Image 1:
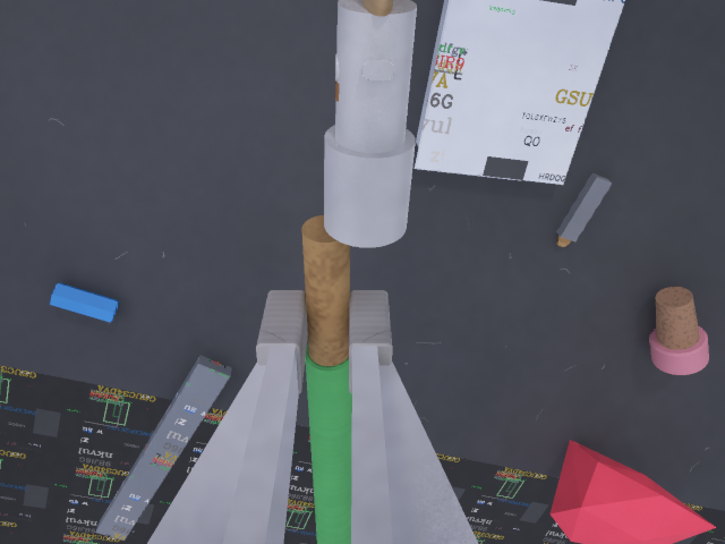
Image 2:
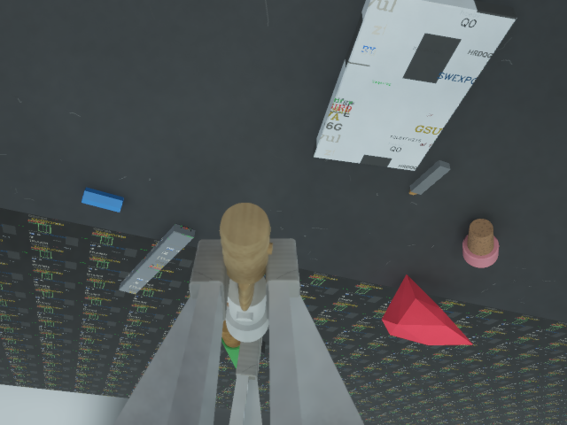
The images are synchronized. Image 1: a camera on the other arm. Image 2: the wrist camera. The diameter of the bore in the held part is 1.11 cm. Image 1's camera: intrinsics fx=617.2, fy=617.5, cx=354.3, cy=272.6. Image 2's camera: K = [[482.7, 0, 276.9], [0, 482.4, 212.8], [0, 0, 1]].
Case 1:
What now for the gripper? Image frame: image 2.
Tilt the held part's rear end 2.1° toward the bottom of the picture, pivoting on its leading end. Move the held part 8 mm left. Then slide it straight on.
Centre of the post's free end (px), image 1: (325, 228)
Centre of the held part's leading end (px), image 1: (365, 225)
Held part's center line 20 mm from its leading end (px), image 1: (369, 138)
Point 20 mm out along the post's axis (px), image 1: (323, 143)
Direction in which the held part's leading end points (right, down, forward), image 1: [-0.04, 0.80, 0.60]
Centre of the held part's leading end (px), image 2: (247, 320)
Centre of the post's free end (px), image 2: (227, 319)
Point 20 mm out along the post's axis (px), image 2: (223, 308)
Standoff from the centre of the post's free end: 1 mm
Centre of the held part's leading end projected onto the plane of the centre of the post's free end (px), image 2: (247, 321)
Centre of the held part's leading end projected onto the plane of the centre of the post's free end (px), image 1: (365, 227)
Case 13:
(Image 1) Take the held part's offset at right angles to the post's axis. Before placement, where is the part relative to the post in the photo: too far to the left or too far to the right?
It's too far to the right.
